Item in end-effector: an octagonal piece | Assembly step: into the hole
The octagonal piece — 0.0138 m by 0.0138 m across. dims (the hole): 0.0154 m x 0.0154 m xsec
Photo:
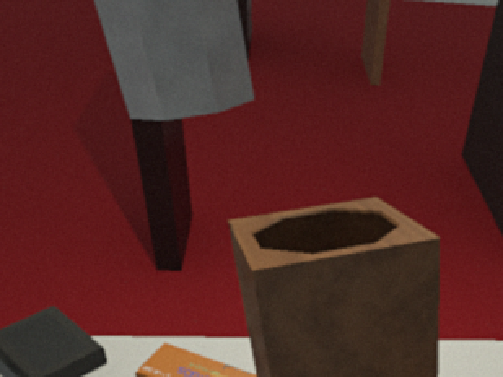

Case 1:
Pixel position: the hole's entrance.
[323, 228]

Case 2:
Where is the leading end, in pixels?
[193, 103]

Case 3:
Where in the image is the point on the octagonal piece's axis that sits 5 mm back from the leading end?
[181, 54]

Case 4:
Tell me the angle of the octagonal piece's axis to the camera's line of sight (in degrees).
81

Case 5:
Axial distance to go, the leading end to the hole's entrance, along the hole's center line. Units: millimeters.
12.9 mm

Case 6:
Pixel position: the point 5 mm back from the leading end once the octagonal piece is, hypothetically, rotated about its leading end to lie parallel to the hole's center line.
[184, 53]

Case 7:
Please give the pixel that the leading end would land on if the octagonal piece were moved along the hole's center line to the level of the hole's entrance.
[215, 216]

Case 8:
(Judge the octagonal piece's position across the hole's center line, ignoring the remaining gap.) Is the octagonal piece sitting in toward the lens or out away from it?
out

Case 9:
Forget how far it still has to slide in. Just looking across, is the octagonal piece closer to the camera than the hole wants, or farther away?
farther away

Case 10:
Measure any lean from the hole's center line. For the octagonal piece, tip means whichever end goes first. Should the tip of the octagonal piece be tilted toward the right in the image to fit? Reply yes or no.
no

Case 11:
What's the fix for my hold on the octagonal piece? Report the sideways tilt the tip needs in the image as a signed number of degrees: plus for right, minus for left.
-2°

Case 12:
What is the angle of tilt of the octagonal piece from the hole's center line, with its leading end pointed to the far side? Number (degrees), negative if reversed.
5

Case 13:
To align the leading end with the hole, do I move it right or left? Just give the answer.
right

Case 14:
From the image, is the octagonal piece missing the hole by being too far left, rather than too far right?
Yes
